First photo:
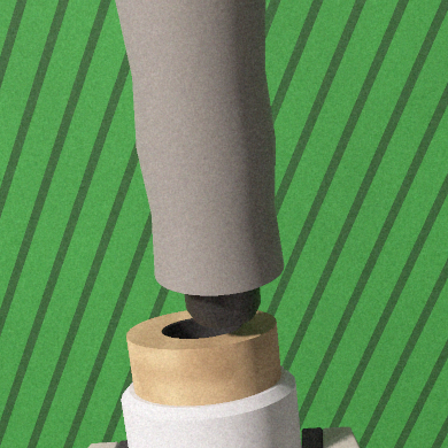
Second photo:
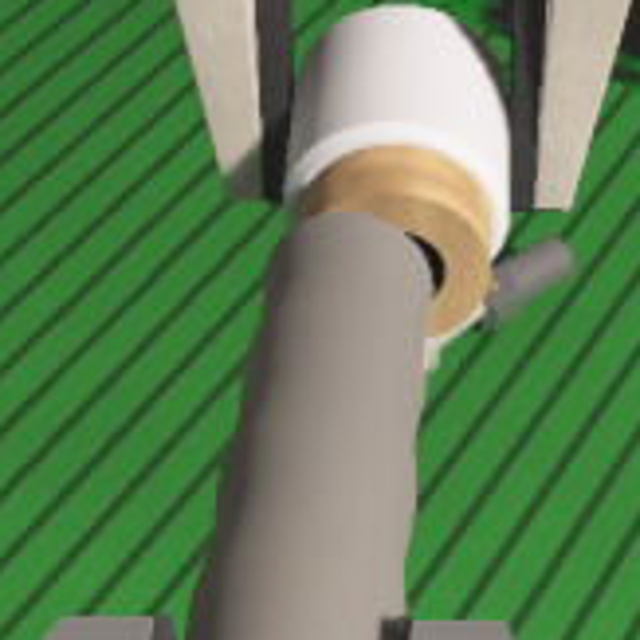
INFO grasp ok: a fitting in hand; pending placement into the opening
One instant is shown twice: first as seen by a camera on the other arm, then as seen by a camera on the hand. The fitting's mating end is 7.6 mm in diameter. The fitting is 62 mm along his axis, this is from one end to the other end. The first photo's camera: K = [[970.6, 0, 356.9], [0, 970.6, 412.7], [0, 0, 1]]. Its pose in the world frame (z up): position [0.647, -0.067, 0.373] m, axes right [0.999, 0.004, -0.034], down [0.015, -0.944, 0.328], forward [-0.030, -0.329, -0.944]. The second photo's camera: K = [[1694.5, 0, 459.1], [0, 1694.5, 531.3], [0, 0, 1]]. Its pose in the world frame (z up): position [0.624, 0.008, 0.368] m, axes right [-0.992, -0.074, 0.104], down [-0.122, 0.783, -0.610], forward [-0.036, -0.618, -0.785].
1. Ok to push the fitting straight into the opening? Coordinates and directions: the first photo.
Not yet. Swing the fitting's tail end 11° farther from the camera, pivoting on its leading end. Move the fitting 2.5 mm left and 4.0 mm farther from the camera. Then slide it straight in.
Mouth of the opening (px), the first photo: [202, 327]
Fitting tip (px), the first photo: [224, 314]
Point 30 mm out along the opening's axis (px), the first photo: [166, 23]
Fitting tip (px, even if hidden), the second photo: [353, 253]
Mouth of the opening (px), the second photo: [392, 271]
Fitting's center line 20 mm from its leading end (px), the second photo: [331, 401]
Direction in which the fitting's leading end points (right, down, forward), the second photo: [0.03, -0.64, 0.77]
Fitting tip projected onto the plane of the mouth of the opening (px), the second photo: [355, 234]
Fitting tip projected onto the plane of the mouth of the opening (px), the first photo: [226, 335]
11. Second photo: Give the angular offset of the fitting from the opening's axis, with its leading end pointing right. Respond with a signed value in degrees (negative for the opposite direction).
2
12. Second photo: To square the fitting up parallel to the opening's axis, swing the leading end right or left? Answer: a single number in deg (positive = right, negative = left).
-2
